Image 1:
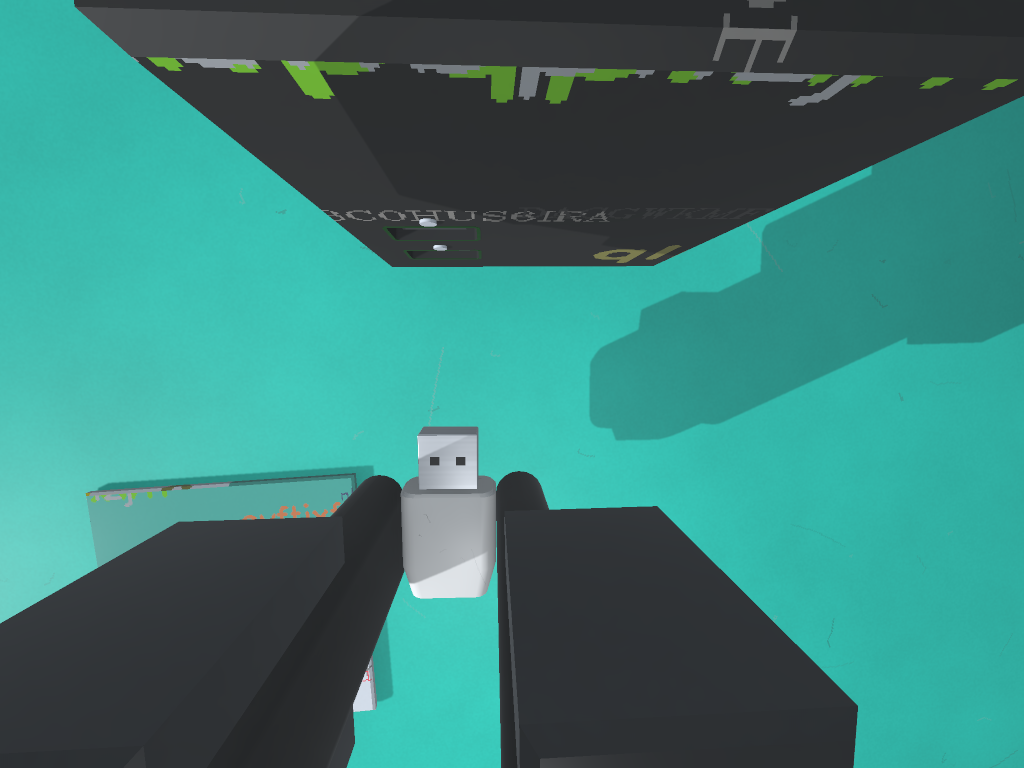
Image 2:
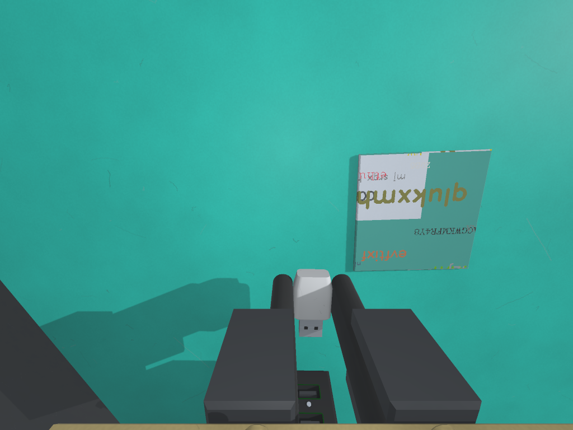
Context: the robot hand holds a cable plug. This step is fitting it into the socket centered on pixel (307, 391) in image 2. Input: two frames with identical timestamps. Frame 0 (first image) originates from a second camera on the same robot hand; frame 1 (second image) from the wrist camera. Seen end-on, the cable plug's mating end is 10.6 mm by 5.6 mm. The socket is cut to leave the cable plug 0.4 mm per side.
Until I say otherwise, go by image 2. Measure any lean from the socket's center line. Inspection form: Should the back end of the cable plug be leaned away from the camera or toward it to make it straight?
The back end should be leaned 3° toward the camera.

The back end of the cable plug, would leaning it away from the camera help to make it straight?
No

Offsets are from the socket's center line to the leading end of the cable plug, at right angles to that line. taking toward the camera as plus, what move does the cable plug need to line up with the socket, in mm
+5.2 mm

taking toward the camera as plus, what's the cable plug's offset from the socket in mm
-5.2 mm
